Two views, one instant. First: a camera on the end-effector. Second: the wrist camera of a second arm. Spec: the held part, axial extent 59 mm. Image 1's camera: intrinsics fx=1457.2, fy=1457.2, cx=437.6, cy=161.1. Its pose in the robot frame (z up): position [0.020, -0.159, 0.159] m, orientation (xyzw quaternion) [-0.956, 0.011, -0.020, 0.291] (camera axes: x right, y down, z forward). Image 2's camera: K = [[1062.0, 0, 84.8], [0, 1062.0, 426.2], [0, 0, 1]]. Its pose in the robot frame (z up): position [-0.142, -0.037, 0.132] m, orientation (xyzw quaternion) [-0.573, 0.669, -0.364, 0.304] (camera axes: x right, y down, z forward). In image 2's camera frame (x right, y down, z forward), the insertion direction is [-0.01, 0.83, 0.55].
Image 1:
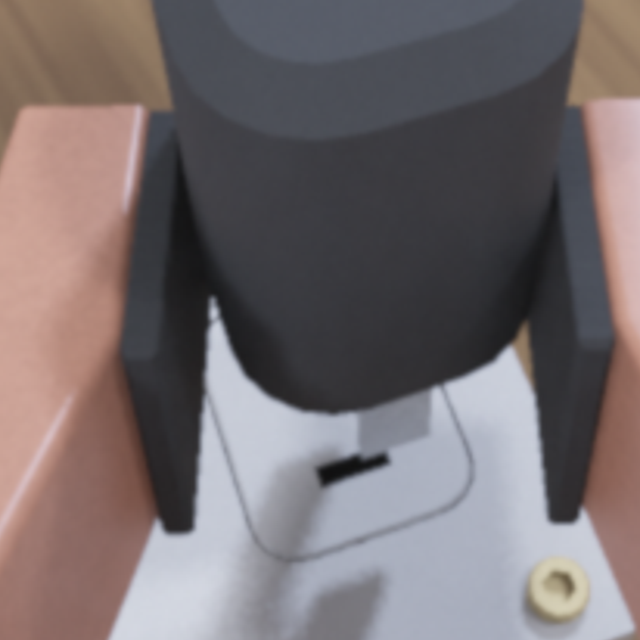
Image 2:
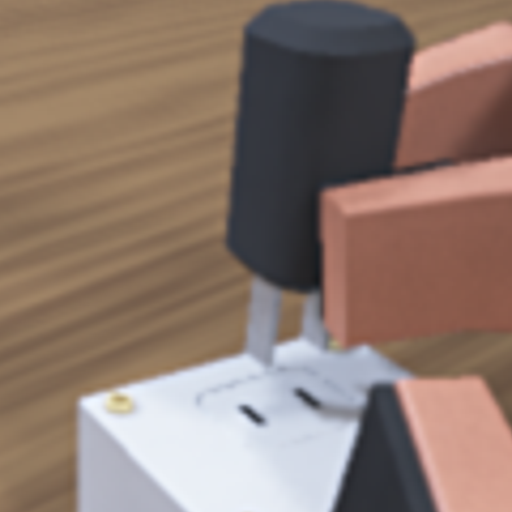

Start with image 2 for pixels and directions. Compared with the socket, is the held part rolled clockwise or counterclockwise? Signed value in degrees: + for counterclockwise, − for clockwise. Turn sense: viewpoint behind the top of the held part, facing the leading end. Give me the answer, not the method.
0

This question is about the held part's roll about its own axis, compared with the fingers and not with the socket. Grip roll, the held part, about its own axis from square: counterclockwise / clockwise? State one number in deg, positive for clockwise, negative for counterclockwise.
-19

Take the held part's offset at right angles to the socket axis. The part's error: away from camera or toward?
Away from the camera.

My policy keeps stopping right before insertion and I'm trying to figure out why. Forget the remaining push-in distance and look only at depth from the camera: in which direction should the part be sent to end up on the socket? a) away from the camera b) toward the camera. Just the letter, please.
b
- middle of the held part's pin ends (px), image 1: (369, 380)
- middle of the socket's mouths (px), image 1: (331, 407)
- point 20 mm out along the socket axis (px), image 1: (325, 310)
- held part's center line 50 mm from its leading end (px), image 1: (364, 36)
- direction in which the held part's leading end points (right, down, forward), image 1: [-0.03, 0.56, 0.83]
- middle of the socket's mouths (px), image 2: (280, 406)
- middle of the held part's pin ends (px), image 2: (287, 353)
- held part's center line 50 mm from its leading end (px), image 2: (323, 75)
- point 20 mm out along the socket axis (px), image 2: (293, 309)
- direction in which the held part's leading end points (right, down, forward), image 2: [-0.01, 0.83, 0.55]
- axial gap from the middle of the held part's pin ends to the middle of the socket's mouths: 9 mm
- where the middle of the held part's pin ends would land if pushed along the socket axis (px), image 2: (281, 395)
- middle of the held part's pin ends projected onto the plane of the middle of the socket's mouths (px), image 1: (370, 420)
